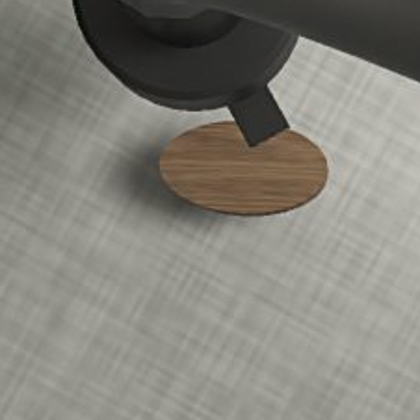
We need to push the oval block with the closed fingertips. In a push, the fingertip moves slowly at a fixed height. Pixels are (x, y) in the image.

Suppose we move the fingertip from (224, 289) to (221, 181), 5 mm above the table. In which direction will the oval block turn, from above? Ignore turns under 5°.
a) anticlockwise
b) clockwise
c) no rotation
b
